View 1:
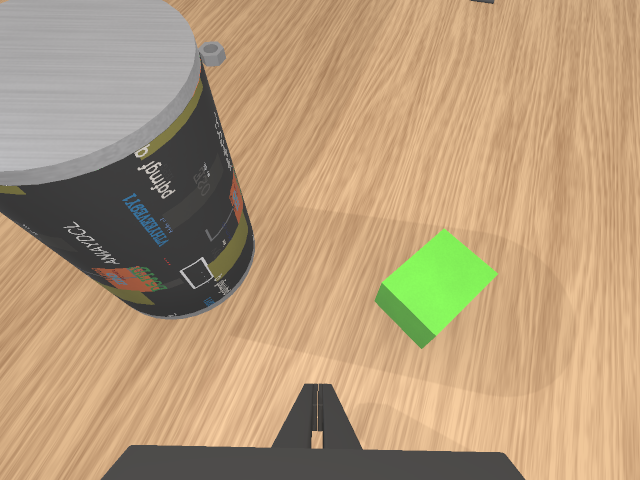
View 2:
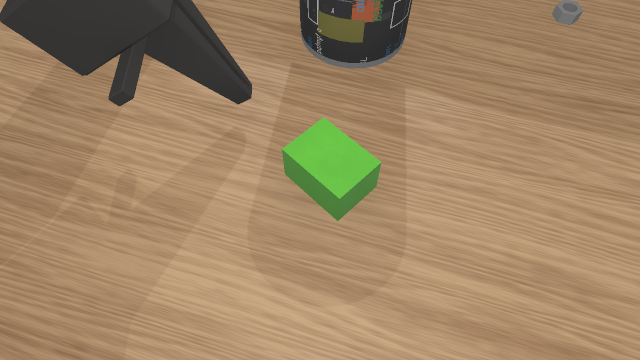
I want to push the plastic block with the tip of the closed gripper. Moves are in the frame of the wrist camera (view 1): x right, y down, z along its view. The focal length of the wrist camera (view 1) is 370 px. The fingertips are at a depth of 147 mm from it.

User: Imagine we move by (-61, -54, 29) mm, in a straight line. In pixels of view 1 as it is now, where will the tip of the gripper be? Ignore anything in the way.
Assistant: (190, 255)

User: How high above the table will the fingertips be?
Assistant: 15 mm

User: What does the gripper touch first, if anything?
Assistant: The can
